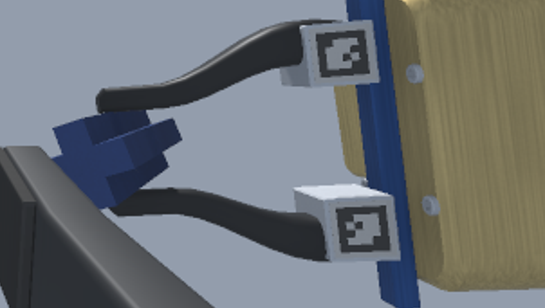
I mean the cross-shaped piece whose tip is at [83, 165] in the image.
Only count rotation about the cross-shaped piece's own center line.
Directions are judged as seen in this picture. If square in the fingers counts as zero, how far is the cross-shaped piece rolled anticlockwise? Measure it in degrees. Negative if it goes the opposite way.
16
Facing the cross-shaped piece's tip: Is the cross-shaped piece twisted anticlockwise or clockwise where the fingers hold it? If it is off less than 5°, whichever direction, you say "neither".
Anticlockwise
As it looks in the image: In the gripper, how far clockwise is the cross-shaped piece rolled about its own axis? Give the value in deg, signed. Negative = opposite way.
-16
